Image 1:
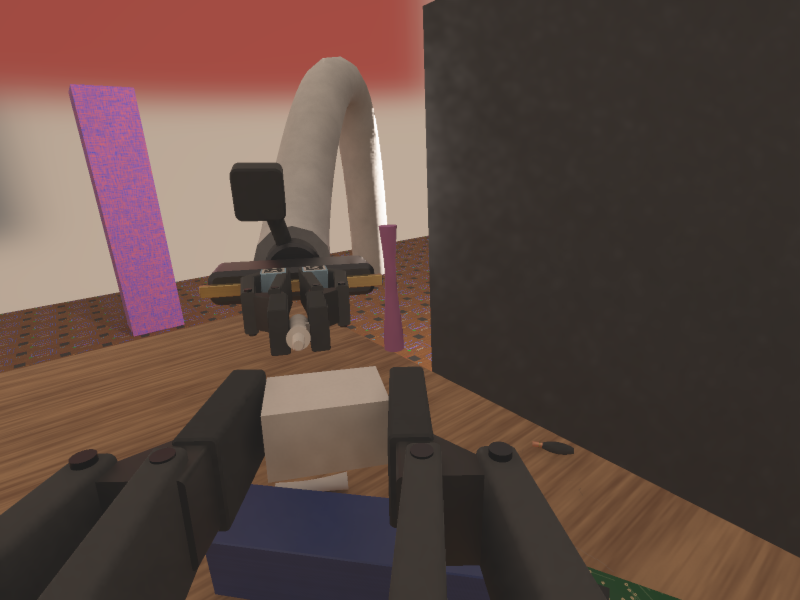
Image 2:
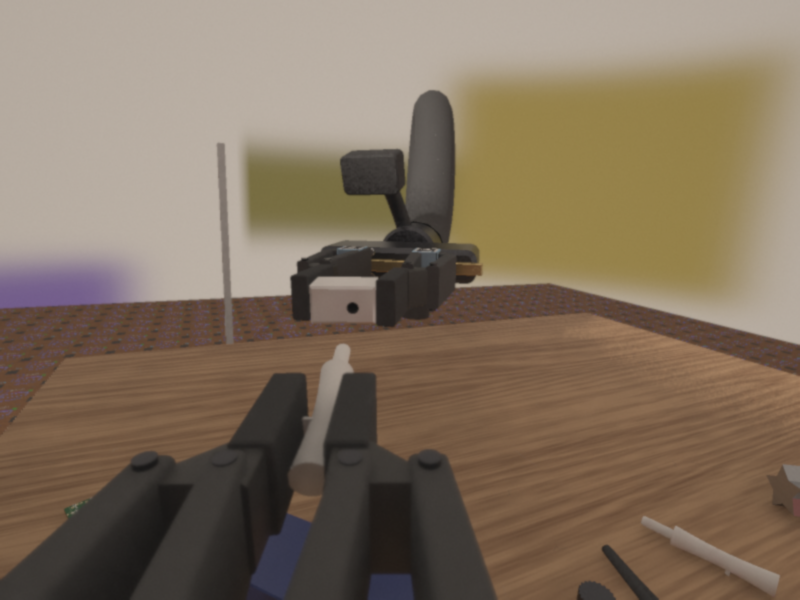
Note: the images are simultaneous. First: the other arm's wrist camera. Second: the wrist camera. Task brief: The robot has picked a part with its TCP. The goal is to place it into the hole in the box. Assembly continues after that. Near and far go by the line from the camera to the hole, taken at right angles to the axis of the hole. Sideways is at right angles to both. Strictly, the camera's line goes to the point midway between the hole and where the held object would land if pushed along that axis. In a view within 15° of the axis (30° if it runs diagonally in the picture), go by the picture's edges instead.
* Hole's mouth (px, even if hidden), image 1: (308, 403)
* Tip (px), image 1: (298, 345)
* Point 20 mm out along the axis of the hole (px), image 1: (307, 376)
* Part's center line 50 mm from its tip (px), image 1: (298, 327)
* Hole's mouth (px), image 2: (352, 308)
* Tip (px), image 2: (343, 348)
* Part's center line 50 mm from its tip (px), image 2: (319, 444)
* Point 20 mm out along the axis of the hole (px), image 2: (347, 320)
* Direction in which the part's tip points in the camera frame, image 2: [0.01, -0.40, 0.92]
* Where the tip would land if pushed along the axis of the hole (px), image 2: (358, 309)
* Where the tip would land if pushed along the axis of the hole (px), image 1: (298, 407)
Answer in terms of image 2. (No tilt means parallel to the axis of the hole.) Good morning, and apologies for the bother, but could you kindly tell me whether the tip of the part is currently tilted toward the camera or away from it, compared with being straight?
Toward
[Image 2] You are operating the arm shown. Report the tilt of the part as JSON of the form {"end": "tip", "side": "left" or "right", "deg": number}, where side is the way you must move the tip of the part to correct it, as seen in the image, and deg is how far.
{"end": "tip", "side": "right", "deg": 4}
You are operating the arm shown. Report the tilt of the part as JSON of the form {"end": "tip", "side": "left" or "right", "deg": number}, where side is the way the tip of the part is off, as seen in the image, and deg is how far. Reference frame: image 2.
{"end": "tip", "side": "left", "deg": 4}
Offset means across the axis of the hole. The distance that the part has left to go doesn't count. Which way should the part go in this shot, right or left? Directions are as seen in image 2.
It should go left.
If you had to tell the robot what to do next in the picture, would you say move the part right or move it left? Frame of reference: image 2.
I'd say move it left.
